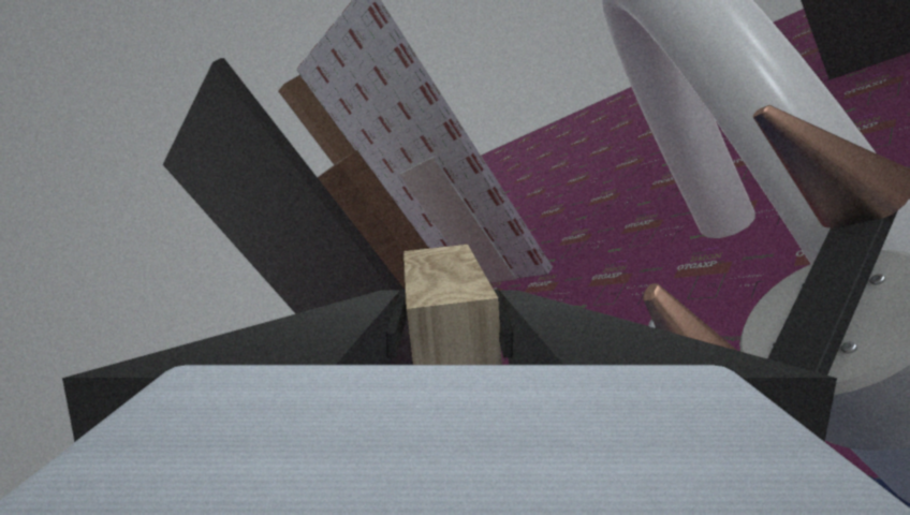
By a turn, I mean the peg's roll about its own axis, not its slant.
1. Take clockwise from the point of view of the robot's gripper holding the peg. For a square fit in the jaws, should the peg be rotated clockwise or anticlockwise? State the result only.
Clockwise

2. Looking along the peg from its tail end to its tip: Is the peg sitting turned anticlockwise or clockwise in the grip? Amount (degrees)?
Anticlockwise, 5°

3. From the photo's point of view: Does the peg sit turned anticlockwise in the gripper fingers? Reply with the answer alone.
Yes
